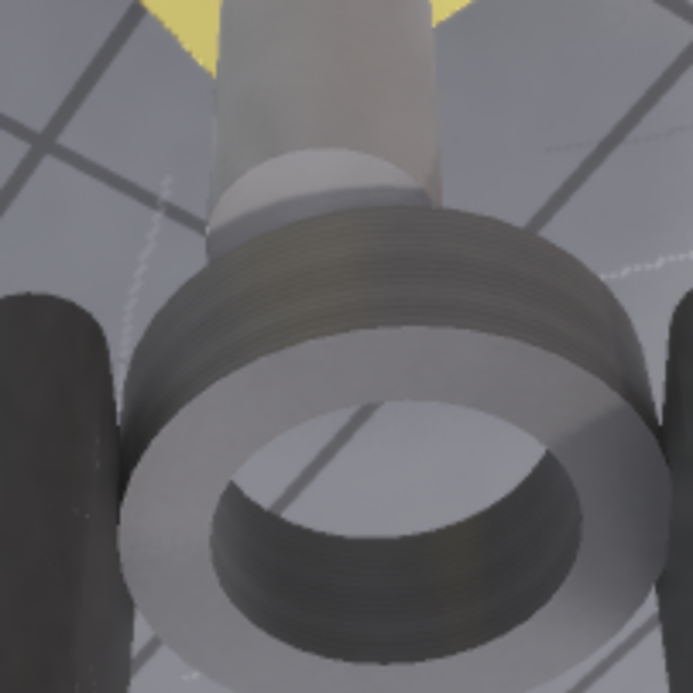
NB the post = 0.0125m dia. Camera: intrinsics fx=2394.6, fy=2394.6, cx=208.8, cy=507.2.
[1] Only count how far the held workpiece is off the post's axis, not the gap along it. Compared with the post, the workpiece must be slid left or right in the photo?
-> Left

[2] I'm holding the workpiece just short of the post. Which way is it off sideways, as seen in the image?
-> Right.

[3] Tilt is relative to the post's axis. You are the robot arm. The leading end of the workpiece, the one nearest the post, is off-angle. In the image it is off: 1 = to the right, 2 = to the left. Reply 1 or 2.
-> 2

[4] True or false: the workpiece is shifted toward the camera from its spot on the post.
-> False
